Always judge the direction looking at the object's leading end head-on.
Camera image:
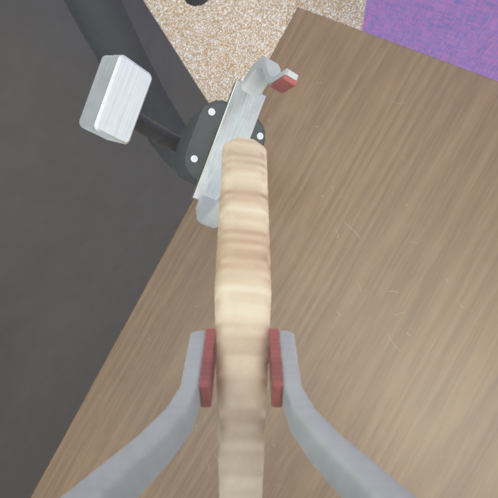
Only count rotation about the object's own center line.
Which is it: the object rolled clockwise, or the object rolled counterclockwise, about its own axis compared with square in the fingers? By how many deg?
Counterclockwise, 10°
